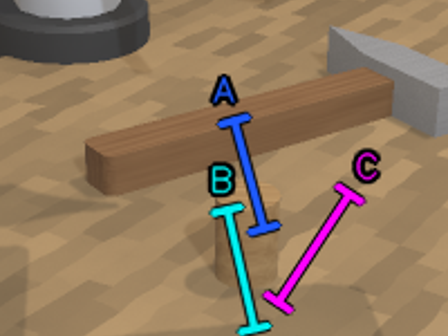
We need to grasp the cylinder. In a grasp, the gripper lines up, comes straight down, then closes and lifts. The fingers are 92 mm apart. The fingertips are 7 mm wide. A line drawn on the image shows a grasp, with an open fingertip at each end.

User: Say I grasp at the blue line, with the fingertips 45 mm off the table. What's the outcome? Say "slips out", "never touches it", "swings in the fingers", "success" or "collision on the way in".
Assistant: never touches it
